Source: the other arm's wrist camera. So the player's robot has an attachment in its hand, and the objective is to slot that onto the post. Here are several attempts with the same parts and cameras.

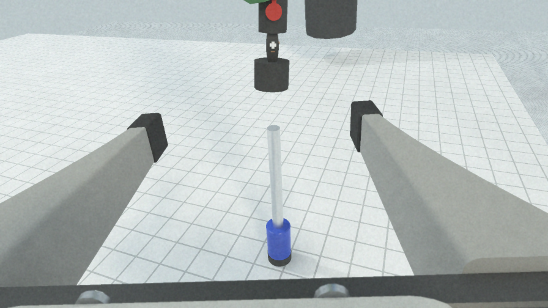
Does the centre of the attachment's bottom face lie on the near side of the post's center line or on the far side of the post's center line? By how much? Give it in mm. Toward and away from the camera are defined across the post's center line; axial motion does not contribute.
4.4 mm to the near side
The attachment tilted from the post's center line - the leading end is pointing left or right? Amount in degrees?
4.0° left
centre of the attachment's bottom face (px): [271, 87]
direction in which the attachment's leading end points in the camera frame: [-0.02, 0.90, 0.44]

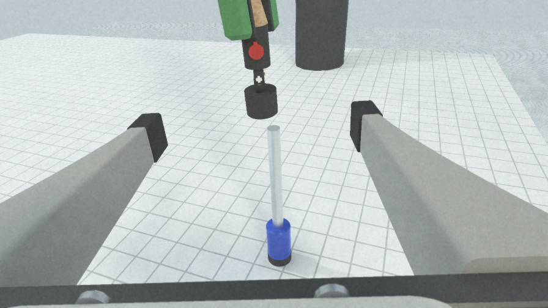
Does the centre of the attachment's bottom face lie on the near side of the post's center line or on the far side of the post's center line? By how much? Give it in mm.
3.3 mm to the far side
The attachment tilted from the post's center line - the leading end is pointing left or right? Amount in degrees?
1.7° right
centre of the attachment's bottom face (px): [262, 112]
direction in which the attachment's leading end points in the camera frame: [0.08, 0.83, 0.56]

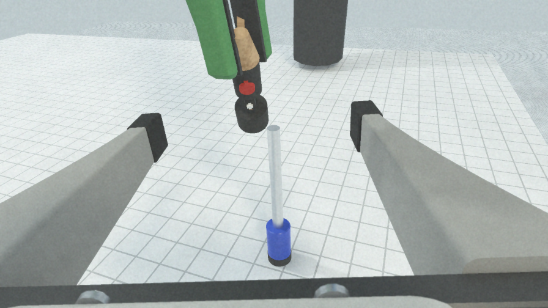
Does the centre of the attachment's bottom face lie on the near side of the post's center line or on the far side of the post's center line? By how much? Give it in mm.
2.0 mm to the far side
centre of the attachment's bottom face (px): [253, 120]
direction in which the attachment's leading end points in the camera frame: [0.04, 0.48, 0.87]

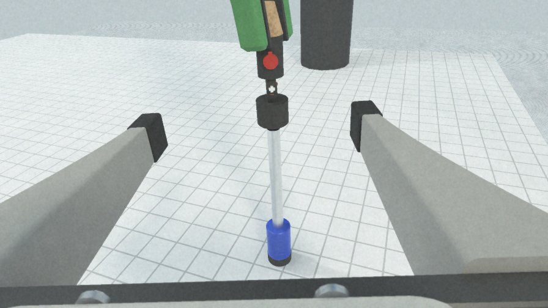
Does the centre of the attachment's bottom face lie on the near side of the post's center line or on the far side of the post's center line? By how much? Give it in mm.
0.0 mm
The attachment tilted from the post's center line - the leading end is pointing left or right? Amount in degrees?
0.0°
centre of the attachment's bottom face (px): [273, 122]
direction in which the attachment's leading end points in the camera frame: [0.05, 0.84, 0.53]

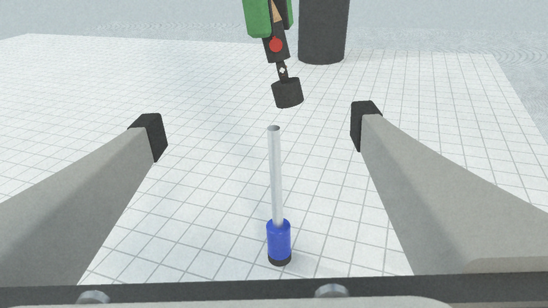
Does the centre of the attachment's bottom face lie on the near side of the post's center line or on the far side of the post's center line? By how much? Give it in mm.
19.2 mm to the far side
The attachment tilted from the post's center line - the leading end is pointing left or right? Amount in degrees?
12.5° right
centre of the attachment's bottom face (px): [290, 103]
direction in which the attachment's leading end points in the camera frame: [0.26, 0.88, 0.40]

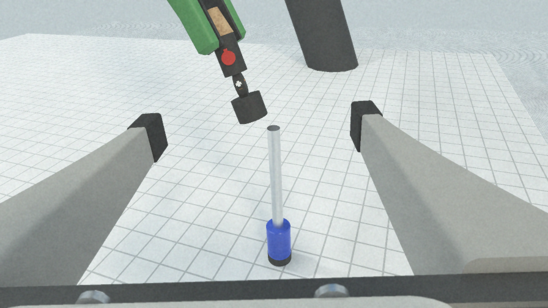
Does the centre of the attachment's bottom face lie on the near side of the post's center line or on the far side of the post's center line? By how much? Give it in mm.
6.2 mm to the far side
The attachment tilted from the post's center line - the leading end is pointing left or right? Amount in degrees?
16.7° right
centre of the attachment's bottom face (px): [253, 118]
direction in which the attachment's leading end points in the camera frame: [0.34, 0.89, 0.31]

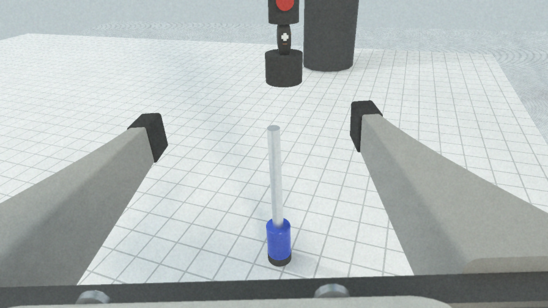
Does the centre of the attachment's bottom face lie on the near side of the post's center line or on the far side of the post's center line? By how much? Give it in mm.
10.7 mm to the near side
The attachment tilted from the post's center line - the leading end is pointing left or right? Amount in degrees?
1.4° left
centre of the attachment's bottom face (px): [283, 81]
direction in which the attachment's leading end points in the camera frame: [0.03, 0.87, 0.50]

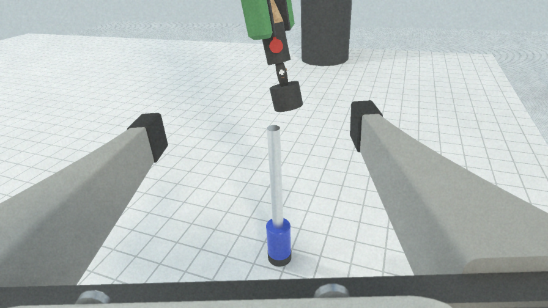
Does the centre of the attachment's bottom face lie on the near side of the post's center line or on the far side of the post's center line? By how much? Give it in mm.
14.0 mm to the far side
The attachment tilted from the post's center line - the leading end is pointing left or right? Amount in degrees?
10.3° right
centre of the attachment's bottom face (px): [288, 107]
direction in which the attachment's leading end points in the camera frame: [0.22, 0.91, 0.34]
